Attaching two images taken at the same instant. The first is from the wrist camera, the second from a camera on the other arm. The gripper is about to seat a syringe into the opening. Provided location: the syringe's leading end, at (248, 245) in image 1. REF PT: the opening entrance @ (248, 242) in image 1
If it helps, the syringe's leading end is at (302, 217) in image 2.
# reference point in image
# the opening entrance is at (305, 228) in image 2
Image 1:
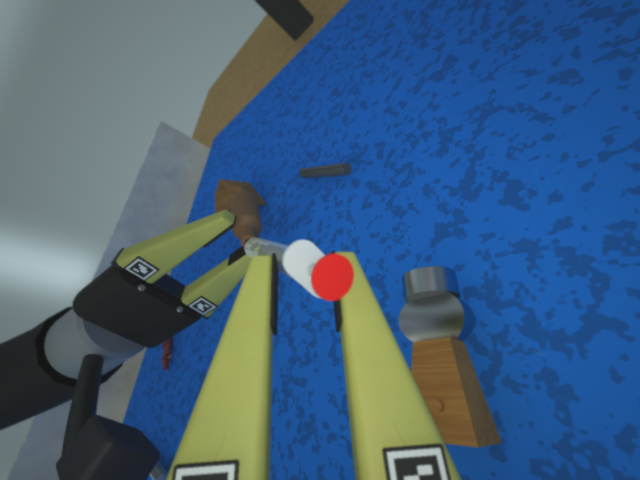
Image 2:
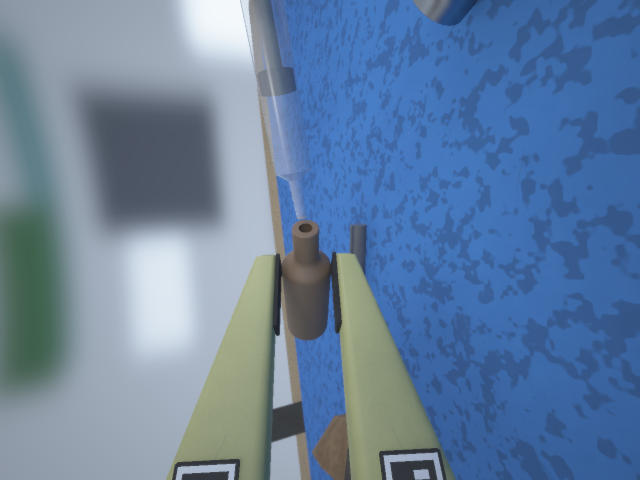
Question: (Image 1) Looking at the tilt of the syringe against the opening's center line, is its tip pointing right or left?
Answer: left
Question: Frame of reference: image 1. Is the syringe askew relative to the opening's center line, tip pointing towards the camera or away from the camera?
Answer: away
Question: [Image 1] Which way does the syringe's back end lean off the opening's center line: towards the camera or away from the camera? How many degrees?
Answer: towards, 23°
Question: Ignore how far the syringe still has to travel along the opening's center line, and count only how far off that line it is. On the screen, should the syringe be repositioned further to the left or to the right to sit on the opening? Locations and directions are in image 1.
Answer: It should be repositioned further to the right.
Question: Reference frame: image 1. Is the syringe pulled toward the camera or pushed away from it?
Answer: pulled
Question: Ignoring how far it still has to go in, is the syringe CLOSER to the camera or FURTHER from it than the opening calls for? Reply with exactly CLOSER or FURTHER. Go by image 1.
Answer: CLOSER
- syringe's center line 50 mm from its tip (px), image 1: (273, 254)
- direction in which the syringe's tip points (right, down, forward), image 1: [-0.47, -0.08, 0.88]
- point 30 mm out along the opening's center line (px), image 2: (304, 156)
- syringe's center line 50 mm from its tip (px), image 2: (274, 67)
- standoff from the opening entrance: 5.2 mm
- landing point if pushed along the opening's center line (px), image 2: (302, 228)
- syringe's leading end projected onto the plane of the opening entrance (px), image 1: (247, 241)
